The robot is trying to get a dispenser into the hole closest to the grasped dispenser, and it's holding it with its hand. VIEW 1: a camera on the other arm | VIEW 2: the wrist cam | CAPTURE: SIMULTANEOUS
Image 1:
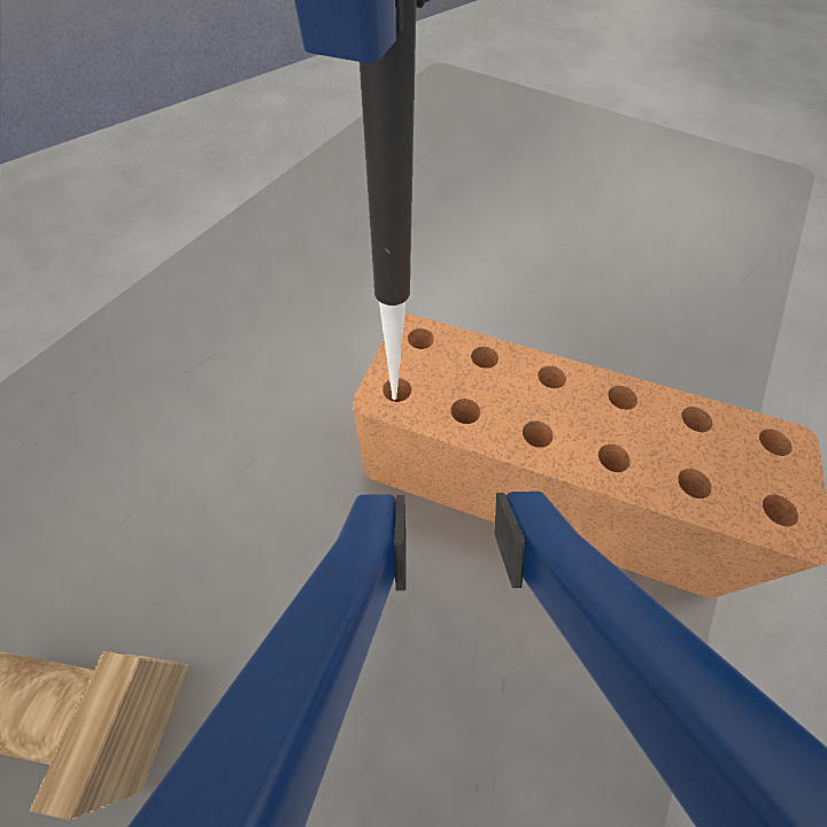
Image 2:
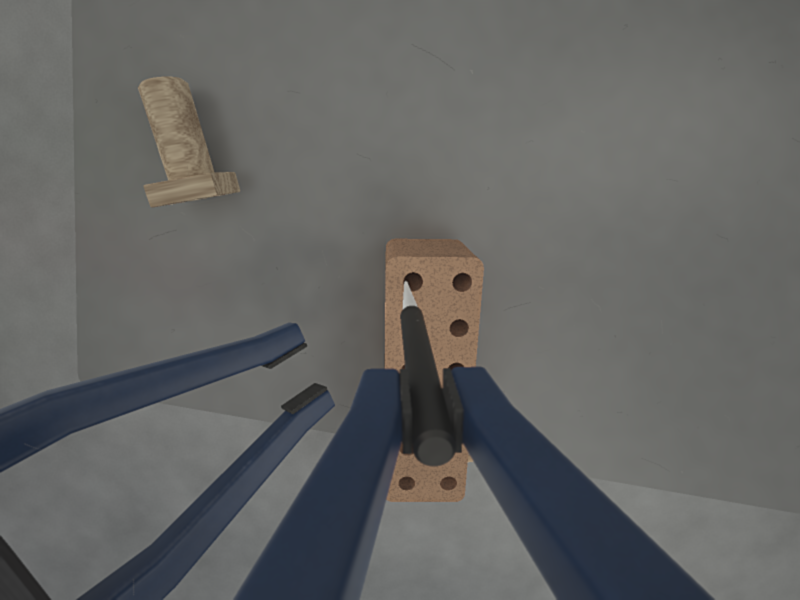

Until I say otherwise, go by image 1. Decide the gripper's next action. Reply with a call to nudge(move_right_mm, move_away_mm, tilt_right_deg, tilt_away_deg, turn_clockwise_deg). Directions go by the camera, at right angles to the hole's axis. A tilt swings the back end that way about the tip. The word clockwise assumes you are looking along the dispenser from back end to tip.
nudge(0.9, 3.5, 0, 0, 0)
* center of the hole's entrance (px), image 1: (397, 389)
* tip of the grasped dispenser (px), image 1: (394, 398)
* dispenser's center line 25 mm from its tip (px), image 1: (393, 351)
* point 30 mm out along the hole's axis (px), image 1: (396, 330)
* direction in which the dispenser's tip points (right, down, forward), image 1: [-0.02, 0.53, 0.85]
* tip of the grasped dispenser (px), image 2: (405, 282)
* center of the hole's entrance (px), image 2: (413, 281)
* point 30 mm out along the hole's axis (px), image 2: (417, 300)
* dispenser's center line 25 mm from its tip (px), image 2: (408, 298)
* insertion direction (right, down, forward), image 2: [-0.01, -0.30, 0.96]
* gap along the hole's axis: 0.2 mm
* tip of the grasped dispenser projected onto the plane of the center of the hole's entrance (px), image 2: (405, 282)
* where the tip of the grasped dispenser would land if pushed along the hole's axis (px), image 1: (394, 398)
